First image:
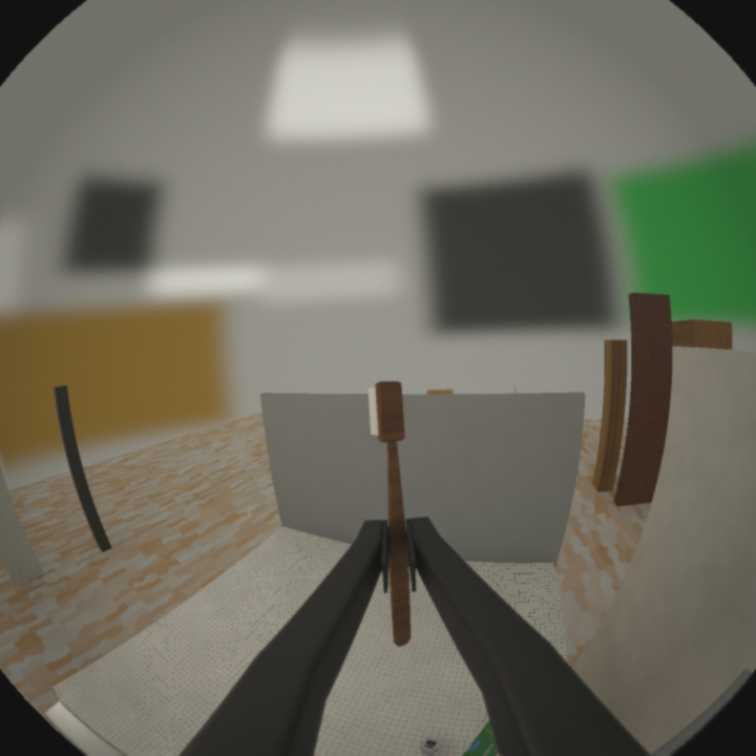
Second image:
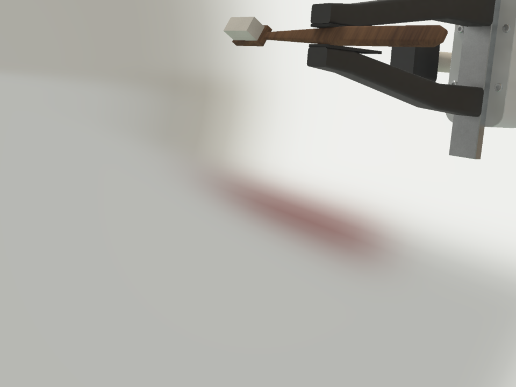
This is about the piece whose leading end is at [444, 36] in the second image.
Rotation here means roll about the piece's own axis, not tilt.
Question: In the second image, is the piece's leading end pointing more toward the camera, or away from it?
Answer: toward

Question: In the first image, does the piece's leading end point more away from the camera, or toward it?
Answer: away

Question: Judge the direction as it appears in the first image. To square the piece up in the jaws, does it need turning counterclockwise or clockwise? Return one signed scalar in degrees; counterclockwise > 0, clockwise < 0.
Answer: -30
